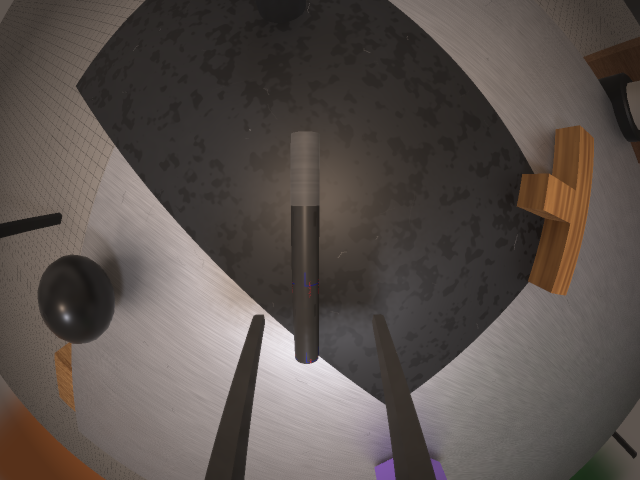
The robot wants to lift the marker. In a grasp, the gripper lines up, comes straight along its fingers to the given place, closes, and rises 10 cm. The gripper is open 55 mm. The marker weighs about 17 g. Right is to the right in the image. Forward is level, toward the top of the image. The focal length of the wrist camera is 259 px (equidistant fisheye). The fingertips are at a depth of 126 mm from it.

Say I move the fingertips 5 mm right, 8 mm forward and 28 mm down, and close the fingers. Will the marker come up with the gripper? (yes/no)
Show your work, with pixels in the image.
Open fingertips: (281, 284) and (372, 284)
Their height above the table: 9 mm
Way in: clear.
The fingers overlap it by 9 mm from their tips.
Width at the pads: 16 mm
Once gripped, the pads press on it about 10° from head-on.
Weight: about 17 g
Center of mass: (305, 256)
The pads can hold that.
Answer: yes
